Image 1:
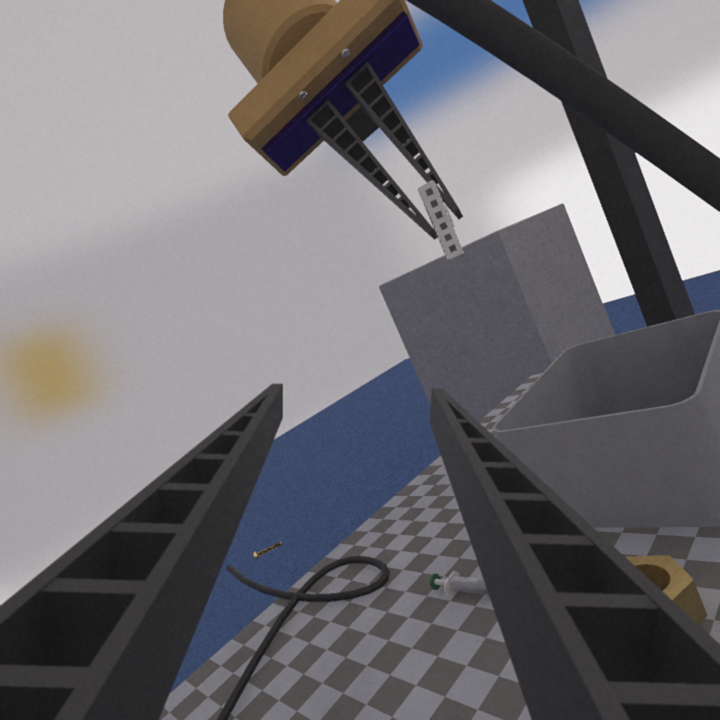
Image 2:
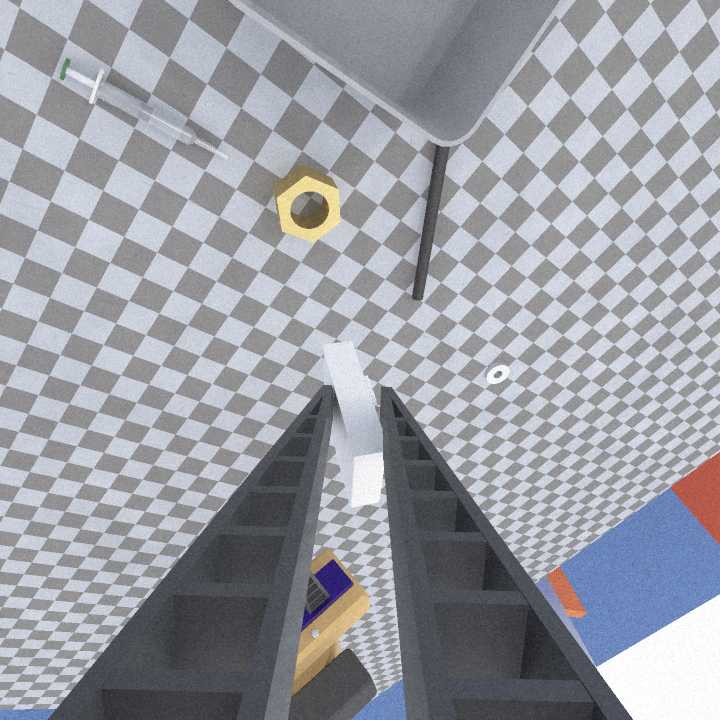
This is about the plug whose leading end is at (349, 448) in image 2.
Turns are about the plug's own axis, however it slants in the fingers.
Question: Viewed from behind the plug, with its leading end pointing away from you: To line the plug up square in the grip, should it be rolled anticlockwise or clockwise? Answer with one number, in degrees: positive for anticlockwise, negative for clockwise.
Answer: -15
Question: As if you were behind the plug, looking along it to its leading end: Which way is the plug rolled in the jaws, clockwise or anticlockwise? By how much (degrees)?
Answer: Anticlockwise, 15°
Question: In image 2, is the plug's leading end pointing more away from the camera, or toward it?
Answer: Away
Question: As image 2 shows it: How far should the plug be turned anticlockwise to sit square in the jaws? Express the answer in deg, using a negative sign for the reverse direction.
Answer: -15
